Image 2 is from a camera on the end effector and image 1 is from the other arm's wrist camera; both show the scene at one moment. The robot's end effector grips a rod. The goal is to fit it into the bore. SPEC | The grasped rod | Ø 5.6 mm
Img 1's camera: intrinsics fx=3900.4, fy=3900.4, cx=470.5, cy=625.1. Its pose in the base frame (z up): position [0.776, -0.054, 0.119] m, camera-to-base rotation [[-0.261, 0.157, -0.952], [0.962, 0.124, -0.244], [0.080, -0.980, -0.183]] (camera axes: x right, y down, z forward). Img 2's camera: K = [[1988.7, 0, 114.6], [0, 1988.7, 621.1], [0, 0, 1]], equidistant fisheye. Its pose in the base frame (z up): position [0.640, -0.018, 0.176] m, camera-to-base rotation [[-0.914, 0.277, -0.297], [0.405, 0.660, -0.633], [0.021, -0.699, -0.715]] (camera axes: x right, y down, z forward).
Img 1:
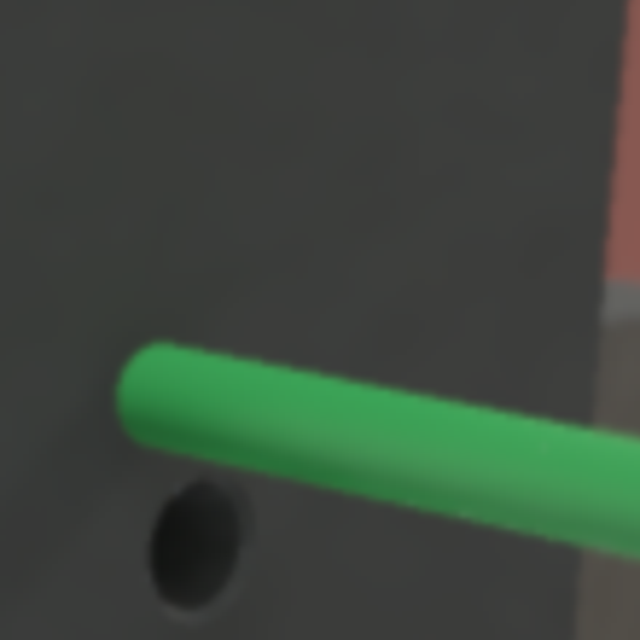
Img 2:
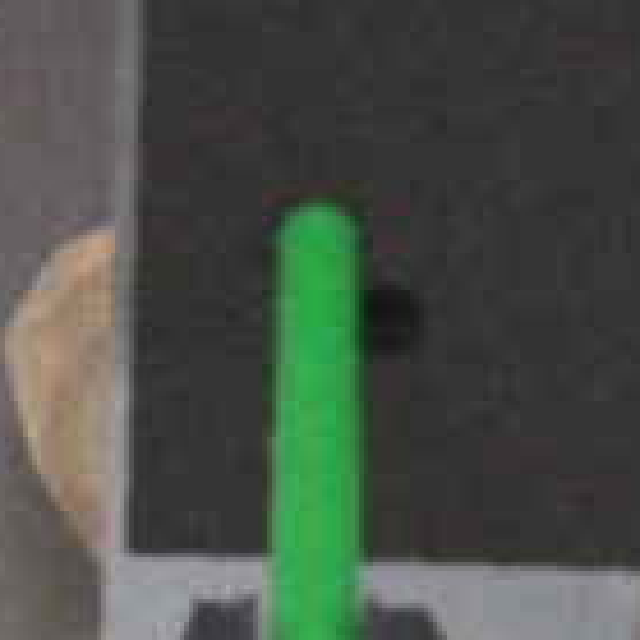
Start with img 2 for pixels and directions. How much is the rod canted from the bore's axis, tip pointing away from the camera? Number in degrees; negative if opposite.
1
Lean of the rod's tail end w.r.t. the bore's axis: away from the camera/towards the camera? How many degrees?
Towards, 1 degree
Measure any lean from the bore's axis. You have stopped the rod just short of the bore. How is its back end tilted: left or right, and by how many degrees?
Left, 3°
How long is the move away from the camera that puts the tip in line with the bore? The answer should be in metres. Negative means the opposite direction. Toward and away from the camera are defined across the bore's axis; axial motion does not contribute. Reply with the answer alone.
0.0100
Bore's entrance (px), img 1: [203, 548]
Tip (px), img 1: [156, 395]
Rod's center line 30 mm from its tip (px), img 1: [556, 481]
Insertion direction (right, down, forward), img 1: [-0.76, -0.18, 0.62]
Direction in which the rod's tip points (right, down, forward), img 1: [-0.72, -0.18, 0.67]
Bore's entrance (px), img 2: [378, 328]
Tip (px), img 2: [318, 237]
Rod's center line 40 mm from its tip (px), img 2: [314, 612]
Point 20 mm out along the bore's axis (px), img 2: [399, 497]
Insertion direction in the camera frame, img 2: [0.02, -0.71, 0.70]
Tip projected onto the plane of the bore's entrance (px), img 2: [317, 230]
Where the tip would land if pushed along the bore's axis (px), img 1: [143, 393]
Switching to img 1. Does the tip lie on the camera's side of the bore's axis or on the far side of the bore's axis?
Camera's side
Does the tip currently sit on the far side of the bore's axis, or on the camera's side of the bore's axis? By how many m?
Camera's side, 0.0074 m
